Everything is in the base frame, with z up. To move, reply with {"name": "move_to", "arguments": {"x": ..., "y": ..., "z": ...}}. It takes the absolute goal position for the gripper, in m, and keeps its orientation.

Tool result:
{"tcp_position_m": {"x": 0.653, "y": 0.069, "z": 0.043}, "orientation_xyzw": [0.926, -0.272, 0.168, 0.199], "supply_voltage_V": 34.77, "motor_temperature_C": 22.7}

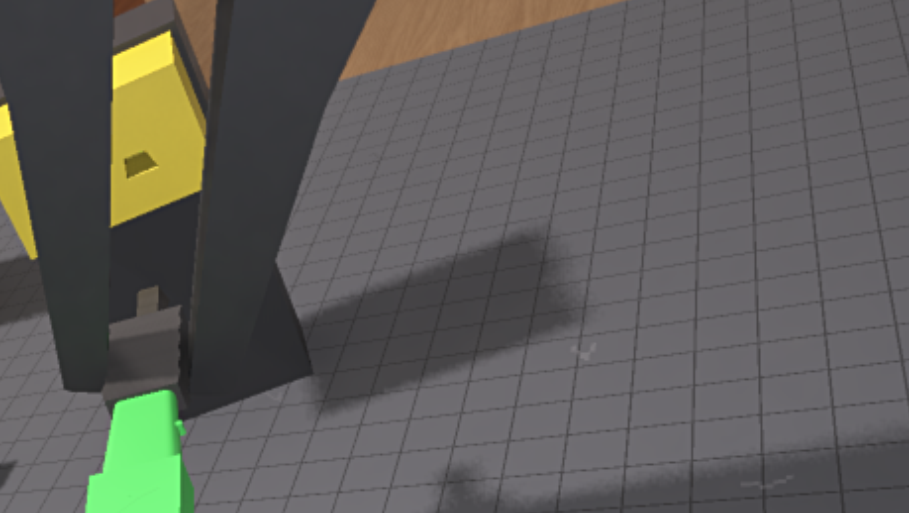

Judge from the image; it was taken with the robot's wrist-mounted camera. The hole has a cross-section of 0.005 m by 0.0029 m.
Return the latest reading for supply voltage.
34.77 V
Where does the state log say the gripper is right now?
{"x": 0.653, "y": 0.069, "z": 0.043}
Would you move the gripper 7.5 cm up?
{"name": "move_to", "arguments": {"x": 0.653, "y": 0.069, "z": 0.118}}
